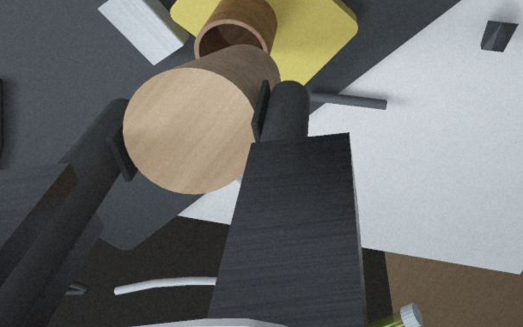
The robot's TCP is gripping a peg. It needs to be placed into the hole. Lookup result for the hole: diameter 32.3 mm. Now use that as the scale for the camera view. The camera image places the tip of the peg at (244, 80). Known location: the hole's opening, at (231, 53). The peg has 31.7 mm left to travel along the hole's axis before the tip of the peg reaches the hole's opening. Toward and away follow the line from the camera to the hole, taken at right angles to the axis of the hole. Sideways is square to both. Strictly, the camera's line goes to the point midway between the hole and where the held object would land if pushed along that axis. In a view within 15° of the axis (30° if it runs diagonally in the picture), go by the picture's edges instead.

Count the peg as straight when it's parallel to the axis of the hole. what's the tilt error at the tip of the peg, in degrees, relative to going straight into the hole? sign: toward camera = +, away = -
-19°

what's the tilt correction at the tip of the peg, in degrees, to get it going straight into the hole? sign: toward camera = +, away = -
+19°

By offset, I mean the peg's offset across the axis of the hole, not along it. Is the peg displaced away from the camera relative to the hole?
No

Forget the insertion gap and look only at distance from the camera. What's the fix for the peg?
Move it away from the camera.

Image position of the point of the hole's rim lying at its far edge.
(221, 79)

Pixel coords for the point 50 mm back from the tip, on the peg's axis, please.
(221, 102)

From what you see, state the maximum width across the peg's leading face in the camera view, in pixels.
74 px

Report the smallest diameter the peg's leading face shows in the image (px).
71 px

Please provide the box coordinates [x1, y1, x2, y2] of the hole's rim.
[198, 23, 264, 82]

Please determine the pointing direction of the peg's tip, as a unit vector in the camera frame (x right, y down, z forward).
[-0.10, -0.18, 0.98]

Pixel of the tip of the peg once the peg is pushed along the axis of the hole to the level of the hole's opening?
(254, 51)

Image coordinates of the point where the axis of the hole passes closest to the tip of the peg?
(218, 84)

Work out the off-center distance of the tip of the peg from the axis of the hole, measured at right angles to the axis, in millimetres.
11.5 mm
